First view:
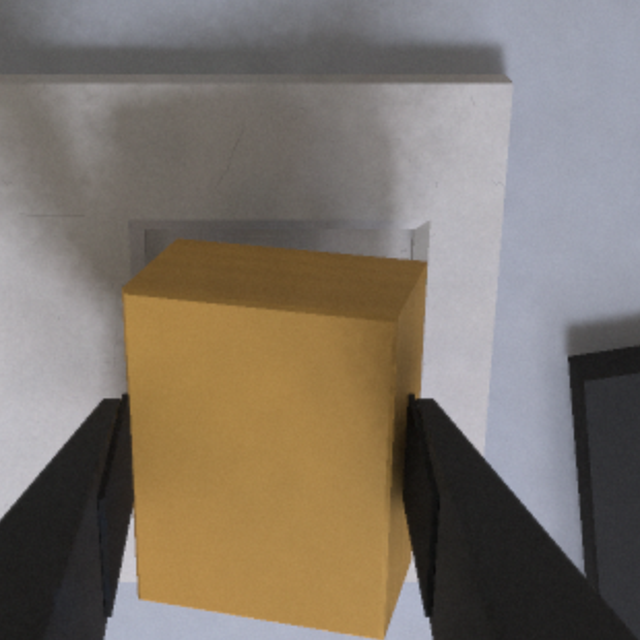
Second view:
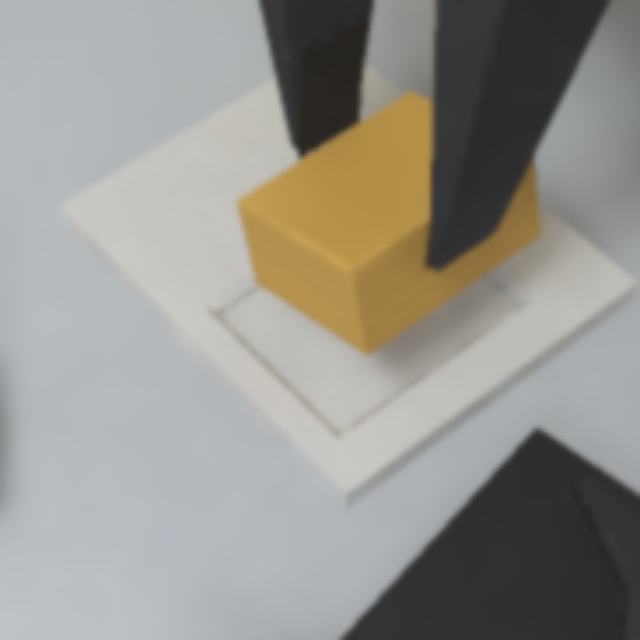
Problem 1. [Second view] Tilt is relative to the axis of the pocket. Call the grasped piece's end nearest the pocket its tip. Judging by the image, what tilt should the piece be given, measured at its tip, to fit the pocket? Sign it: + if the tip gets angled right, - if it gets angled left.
-12°

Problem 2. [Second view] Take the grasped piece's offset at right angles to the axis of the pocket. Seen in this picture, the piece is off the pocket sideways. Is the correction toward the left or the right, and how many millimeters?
Toward the left, 4.7 mm

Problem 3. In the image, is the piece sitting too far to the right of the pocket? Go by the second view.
Yes

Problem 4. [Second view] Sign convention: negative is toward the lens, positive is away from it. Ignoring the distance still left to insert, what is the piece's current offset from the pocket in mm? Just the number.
1.0

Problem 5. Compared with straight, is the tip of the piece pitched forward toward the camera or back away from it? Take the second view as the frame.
The tip is pitched forward toward the camera.
